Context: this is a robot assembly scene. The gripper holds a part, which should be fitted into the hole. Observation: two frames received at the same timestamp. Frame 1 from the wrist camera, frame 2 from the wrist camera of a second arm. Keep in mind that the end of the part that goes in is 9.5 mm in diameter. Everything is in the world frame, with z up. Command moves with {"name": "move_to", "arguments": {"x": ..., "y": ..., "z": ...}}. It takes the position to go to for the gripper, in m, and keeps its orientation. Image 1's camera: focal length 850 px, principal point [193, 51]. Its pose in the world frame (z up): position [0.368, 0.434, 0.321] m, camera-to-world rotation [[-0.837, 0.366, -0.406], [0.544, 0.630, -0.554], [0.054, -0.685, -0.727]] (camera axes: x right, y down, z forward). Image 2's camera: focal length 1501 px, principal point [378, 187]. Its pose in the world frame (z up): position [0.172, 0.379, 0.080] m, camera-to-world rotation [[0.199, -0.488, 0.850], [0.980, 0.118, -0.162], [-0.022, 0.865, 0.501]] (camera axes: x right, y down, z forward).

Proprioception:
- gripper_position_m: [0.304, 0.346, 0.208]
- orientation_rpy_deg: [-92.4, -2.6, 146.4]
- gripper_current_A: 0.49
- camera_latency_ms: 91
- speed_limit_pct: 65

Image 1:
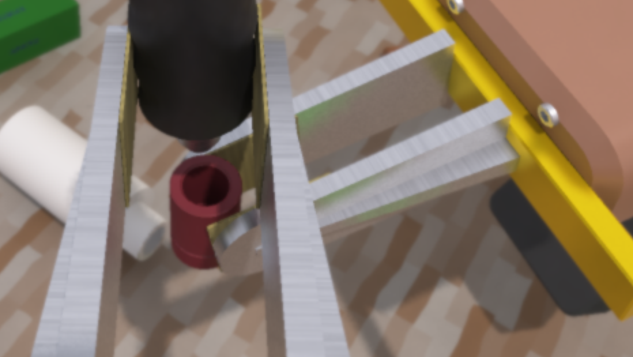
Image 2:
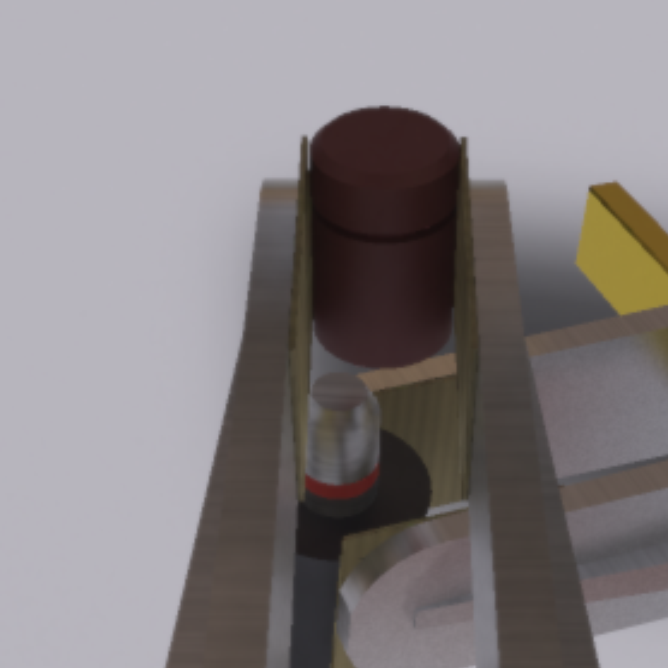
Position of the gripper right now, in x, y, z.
[0.304, 0.346, 0.208]

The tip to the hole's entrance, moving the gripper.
{"name": "move_to", "arguments": {"x": 0.305, "y": 0.351, "z": 0.199}}

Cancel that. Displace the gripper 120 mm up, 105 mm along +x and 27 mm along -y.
{"name": "move_to", "arguments": {"x": 0.409, "y": 0.319, "z": 0.328}}
